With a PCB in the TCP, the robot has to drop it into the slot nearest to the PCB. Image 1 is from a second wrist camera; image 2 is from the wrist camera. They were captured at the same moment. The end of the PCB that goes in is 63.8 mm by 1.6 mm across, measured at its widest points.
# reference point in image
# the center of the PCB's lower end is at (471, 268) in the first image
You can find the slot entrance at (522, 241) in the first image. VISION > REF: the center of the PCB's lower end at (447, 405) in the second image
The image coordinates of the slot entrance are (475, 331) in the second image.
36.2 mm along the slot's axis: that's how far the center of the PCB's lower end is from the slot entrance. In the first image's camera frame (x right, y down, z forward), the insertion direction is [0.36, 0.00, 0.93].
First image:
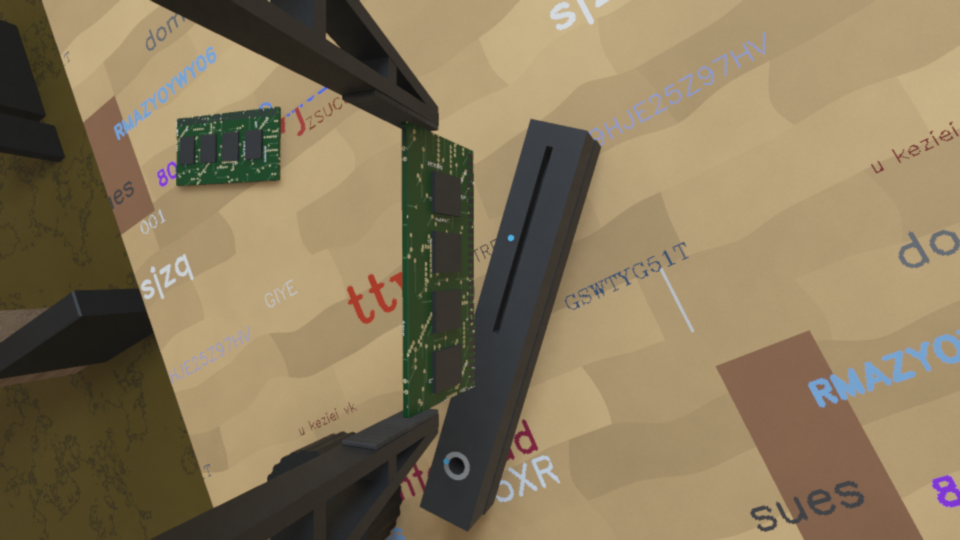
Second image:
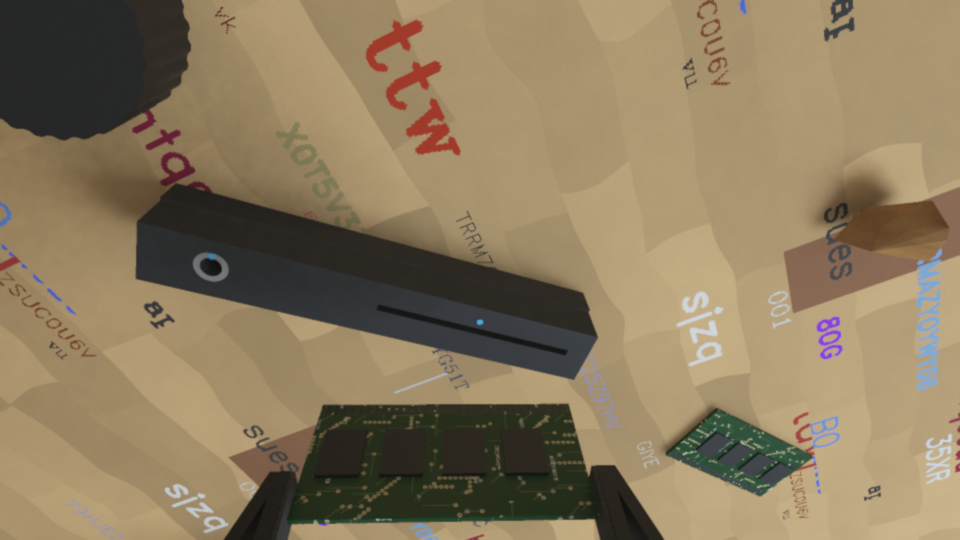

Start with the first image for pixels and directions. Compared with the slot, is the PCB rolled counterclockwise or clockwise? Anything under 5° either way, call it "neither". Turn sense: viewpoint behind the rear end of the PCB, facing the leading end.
counterclockwise
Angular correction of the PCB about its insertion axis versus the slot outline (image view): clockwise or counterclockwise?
clockwise
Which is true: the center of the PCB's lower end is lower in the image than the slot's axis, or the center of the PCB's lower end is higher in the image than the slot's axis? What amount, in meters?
lower, 0.010 m
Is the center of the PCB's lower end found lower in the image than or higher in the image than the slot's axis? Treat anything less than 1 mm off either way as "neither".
lower
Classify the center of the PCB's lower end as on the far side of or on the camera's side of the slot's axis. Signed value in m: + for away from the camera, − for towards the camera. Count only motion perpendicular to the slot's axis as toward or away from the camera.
0.003
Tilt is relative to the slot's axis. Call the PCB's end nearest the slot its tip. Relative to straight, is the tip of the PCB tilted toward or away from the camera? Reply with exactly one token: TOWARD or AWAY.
TOWARD
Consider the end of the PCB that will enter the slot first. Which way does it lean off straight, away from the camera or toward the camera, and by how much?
Toward the camera, 3.3°
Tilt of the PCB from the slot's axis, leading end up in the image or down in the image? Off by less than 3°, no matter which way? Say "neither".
neither
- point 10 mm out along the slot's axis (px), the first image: (513, 239)
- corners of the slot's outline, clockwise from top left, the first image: (546, 146), (552, 148), (498, 332), (492, 330)
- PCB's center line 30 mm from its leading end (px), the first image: (414, 270)
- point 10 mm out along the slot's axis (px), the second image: (477, 351)
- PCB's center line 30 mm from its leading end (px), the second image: (445, 504)
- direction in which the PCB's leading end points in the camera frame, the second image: [-0.04, -0.47, 0.88]
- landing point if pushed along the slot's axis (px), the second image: (447, 322)
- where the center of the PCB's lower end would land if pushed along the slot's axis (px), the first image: (512, 269)
